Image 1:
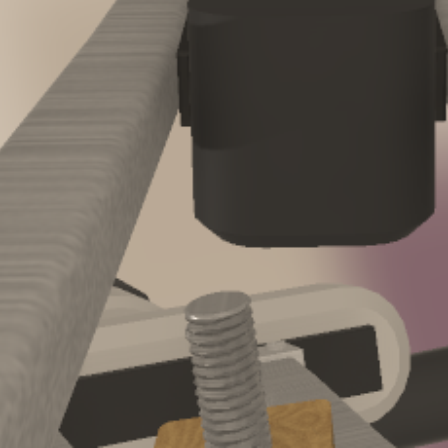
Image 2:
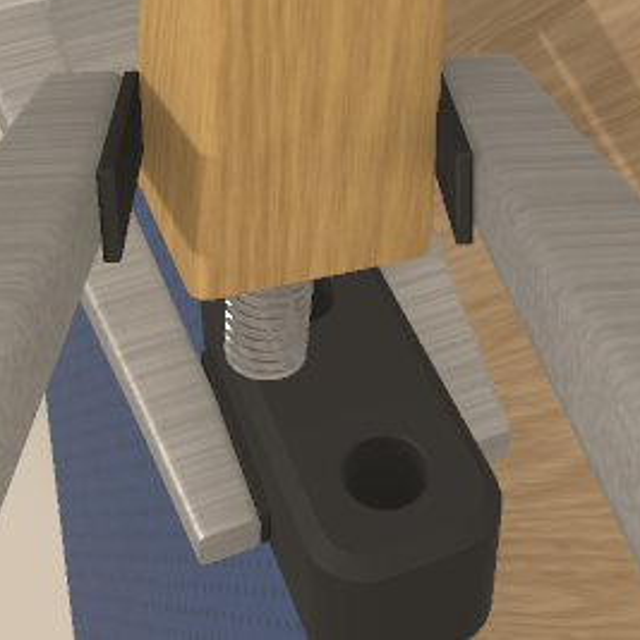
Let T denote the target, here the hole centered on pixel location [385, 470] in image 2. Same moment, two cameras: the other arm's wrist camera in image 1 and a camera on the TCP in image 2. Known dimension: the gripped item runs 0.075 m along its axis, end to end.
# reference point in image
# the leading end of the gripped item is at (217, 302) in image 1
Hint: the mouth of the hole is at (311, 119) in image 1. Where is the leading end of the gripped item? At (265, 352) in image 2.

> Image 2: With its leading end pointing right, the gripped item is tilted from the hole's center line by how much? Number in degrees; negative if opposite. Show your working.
Leading end at (265, 352)
30 mm back along its center line: (279, 143)
If it were straight, that would be at (253, 168)
The difference has a component of 24.8 px right
At about 9.43 px/mm, that's 24.8 / 9.43 = 2.6 mm
Its back end leans asin(2.6 / 30) = 5° that way, so its leading end points left
=> -5
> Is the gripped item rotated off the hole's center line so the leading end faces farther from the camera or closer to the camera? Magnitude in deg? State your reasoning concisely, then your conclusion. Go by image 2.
Leading end at (265, 352)
30 mm back along its center line: (279, 143)
If it were straight, that would be at (253, 168)
The difference has a component of 27.1 px farther from the camera
At about 6.48 px/mm, that's 27.1 / 6.48 = 4.2 mm
Its back end leans asin(4.2 / 30) = 8° that way, so its leading end points closer to the camera
=> 8 degrees closer
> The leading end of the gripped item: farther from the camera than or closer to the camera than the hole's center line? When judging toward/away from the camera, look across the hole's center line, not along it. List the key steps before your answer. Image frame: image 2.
Image 2: leading end at (265, 352), hole at (385, 470)
Image 1: leading end at (217, 302), hole at (311, 119)
Let g be the gap along the axis, d the offset away from image 2's camera, and s the offset to the right in image 2
s ≈ -14.5 mm
In image 2 it looks 12.8 mm out along the axis: 0.57 g + 0.82 d + 0.05 s = 12.8
In image 1 it looks 25.9 mm out along the axis: 0.96 g + 0.28 d - 0.1 s = 25.9
Solving: g = 25.9 mm, d = -1.5 mm
=> Closer
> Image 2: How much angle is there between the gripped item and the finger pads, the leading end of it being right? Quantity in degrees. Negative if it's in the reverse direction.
-5
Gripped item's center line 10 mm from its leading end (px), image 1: (227, 369)
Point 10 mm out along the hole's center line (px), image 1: (312, 185)
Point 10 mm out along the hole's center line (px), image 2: (386, 423)
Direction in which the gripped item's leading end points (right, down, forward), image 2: [-0.08, 0.87, 0.49]
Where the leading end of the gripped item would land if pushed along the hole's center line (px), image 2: (273, 481)
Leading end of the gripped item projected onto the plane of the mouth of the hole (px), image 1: (212, 129)
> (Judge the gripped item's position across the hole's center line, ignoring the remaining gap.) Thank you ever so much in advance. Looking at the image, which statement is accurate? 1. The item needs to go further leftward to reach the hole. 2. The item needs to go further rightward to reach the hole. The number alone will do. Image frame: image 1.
2
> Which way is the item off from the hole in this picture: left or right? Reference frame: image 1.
left
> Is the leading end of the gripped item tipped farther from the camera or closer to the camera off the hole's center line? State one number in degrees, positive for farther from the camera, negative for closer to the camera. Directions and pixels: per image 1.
6
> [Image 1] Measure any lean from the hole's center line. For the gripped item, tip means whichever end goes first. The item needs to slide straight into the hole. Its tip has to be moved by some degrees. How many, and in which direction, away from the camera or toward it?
6 degrees, toward the camera.
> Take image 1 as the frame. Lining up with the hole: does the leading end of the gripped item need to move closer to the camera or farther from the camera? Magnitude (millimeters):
3.2 mm farther
